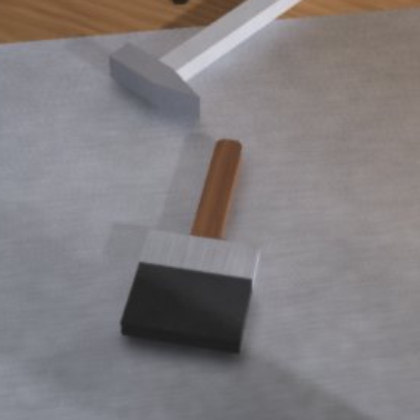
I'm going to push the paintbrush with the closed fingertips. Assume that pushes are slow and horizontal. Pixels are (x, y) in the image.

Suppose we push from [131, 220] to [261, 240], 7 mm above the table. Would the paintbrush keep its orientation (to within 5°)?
No
